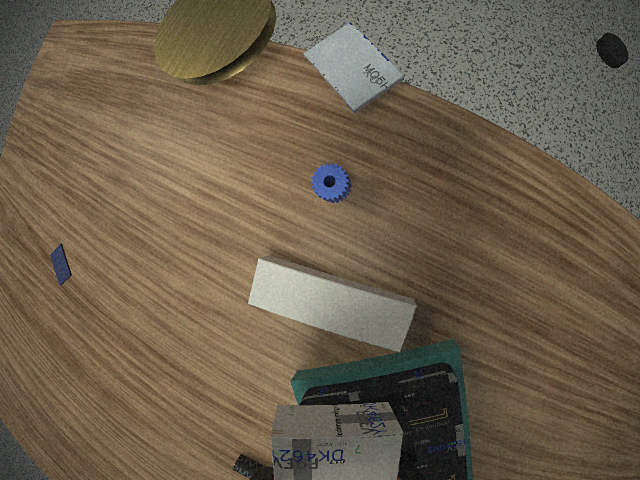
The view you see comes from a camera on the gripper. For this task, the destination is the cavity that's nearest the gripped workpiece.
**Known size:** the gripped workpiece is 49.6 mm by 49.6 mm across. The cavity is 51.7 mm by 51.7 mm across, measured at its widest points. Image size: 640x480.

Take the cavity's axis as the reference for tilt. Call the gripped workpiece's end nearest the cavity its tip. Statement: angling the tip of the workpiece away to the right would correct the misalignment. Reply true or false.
true
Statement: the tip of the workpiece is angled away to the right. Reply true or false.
false
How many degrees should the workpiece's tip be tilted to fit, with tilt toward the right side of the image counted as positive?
12°
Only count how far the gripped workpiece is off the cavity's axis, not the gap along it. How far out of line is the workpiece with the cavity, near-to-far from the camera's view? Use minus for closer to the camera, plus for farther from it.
-11 mm
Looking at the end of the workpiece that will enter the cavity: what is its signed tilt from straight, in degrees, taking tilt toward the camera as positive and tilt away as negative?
-4°
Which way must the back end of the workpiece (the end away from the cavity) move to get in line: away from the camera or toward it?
Away from the camera
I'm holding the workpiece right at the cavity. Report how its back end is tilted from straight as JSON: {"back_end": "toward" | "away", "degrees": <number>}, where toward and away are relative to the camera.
{"back_end": "toward", "degrees": 4}
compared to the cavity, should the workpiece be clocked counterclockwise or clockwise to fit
counterclockwise
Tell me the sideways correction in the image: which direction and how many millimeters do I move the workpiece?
Right, 15 mm
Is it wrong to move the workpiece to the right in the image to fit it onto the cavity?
No
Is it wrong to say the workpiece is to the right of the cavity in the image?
Yes
